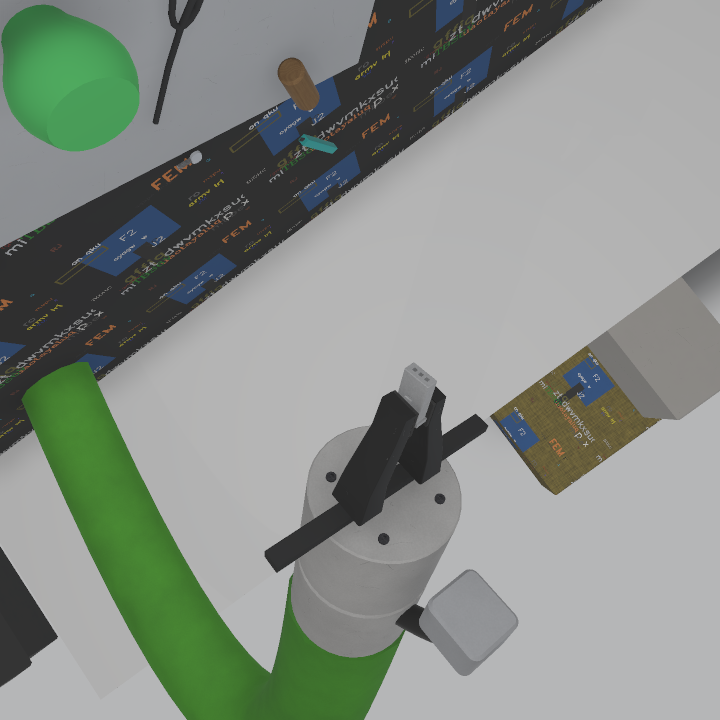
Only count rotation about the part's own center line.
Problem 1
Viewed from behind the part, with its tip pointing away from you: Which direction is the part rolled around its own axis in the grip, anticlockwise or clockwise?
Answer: Clockwise
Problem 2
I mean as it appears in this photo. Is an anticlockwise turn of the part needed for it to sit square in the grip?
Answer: No
